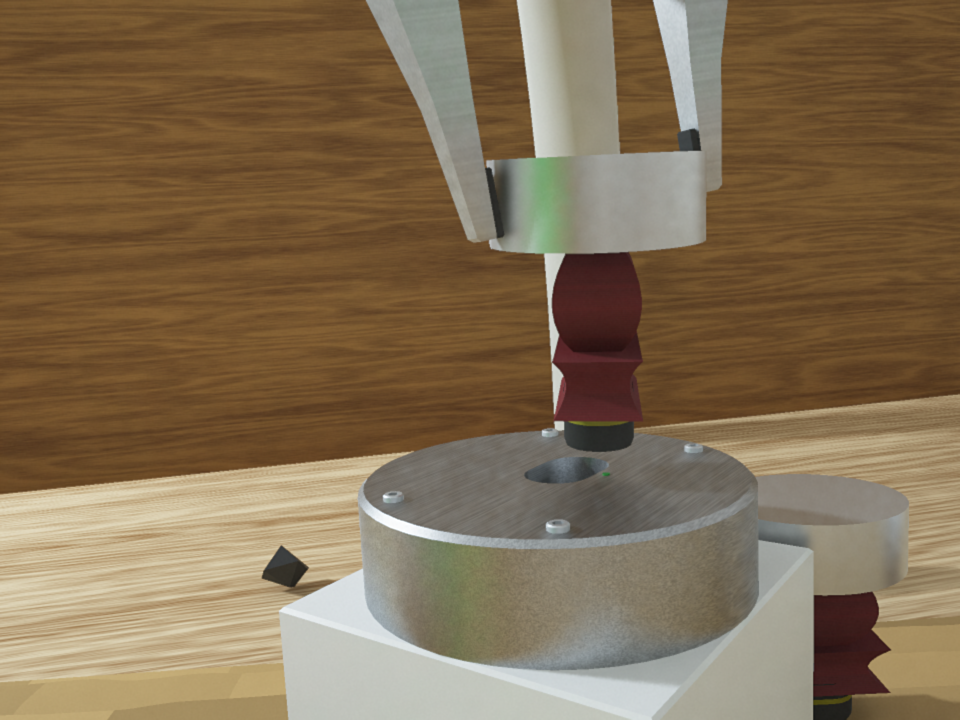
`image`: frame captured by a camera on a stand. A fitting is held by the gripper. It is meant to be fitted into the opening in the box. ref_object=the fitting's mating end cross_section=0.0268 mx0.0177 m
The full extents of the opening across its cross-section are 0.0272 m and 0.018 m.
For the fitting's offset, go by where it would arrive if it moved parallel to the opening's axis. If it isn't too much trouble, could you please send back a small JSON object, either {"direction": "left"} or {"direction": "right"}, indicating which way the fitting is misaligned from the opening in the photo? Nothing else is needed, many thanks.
{"direction": "right"}
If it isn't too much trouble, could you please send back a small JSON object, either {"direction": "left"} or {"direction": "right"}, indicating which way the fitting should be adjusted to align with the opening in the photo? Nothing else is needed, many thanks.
{"direction": "left"}
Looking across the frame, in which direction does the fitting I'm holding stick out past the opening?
To the right.
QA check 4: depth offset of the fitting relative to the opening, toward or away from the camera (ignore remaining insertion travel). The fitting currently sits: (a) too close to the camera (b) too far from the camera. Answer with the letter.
a
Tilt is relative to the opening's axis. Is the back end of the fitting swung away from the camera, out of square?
No
